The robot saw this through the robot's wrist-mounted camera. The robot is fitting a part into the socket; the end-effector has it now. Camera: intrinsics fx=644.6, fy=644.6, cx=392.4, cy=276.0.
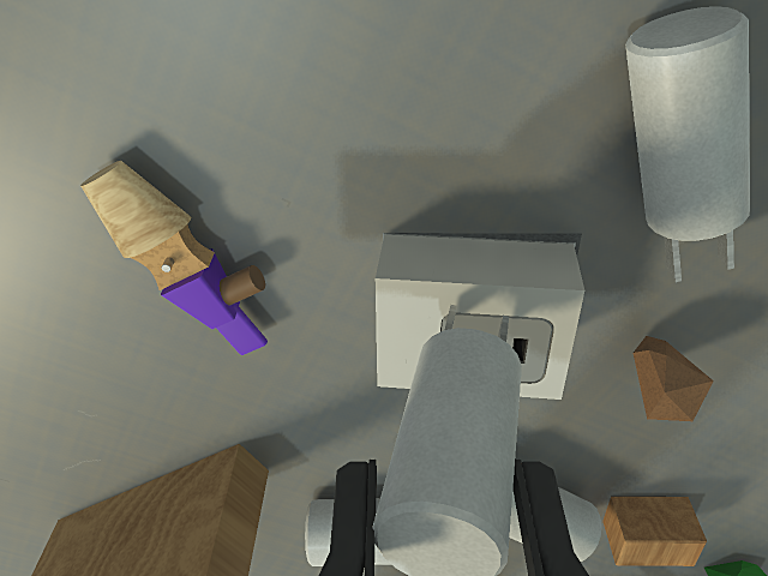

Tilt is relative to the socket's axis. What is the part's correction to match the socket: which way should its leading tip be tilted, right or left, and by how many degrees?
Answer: Left, 6 degrees
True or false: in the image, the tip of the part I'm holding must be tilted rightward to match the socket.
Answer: False
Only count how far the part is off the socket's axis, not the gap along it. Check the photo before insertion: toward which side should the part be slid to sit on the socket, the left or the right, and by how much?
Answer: The right, 3.9 mm
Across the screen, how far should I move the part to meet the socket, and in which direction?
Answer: 3.9 mm to the right
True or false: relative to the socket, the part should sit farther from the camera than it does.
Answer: True
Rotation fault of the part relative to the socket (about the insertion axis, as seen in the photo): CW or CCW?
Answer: CW
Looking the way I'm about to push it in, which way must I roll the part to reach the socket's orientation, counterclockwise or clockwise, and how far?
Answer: Counterclockwise, 5°.
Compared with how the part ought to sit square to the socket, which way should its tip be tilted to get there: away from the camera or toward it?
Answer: Toward it
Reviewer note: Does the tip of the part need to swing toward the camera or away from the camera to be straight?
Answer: The tip needs to swing 2° toward the camera.
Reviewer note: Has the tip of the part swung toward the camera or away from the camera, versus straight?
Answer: The tip has swung 2° away from the camera.
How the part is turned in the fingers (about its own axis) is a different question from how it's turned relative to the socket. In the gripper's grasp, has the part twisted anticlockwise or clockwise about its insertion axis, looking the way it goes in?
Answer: Clockwise
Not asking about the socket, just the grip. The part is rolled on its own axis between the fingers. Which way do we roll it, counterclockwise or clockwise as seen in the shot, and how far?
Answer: Counterclockwise, 5°
